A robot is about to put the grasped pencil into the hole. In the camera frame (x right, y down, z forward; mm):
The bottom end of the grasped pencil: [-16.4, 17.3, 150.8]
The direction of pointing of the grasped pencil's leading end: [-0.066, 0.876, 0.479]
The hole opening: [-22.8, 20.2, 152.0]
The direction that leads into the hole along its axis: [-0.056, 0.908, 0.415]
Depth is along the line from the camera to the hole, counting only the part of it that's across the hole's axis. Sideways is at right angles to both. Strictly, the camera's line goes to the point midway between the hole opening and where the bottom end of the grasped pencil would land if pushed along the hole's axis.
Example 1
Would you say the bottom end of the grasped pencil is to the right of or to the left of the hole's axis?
right
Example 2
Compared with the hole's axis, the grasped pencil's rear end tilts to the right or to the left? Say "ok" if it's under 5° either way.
ok
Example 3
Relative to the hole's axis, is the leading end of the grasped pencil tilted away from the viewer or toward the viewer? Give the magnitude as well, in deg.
4° away
